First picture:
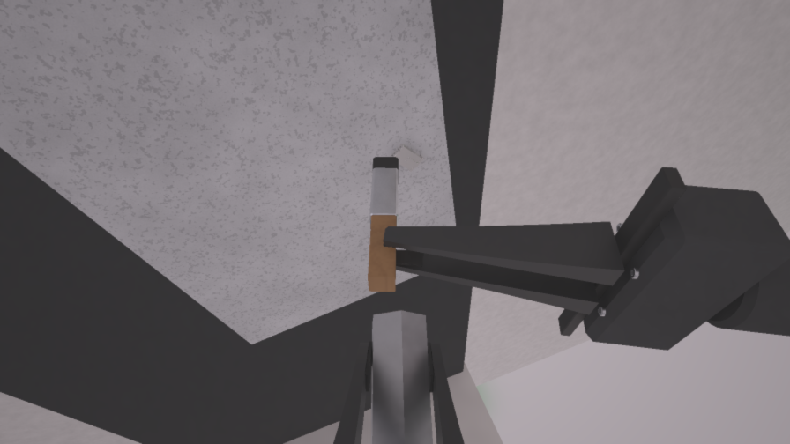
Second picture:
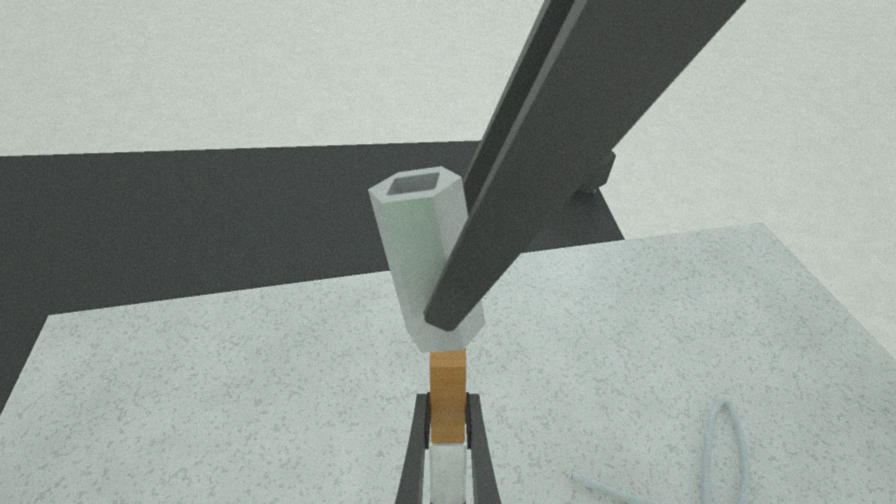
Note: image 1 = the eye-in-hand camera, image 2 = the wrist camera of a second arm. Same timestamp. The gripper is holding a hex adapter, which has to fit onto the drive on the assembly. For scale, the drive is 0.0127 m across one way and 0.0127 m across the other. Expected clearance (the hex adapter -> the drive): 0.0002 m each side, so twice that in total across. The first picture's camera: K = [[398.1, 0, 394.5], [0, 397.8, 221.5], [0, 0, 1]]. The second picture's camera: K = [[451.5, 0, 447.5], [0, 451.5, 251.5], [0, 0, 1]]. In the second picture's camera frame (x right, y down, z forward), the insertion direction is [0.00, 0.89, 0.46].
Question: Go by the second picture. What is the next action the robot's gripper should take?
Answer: Tilt the hex adapter's rear end 10° right, pivoting on its leading end. Roll it 5° counterclockwise, as seen from its rear end. Shift the hex adapter 0.7 mm right and 7.7 mm farther from the camera. Then push it straight on.
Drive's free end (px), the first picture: [381, 284]
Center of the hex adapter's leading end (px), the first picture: [398, 319]
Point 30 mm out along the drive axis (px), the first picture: [379, 347]
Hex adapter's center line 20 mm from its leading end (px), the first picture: [399, 367]
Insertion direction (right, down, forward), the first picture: [0.01, -0.76, 0.65]
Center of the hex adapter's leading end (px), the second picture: [445, 328]
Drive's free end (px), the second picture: [448, 354]
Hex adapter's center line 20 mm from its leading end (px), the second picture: [434, 275]
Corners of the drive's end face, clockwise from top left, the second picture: [430, 342], [465, 342], [466, 366], [429, 366]
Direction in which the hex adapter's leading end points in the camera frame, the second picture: [0.17, 0.86, 0.48]
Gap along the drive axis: 17.1 mm
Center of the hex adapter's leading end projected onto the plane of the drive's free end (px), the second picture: [445, 369]
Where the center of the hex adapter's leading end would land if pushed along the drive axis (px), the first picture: [398, 285]
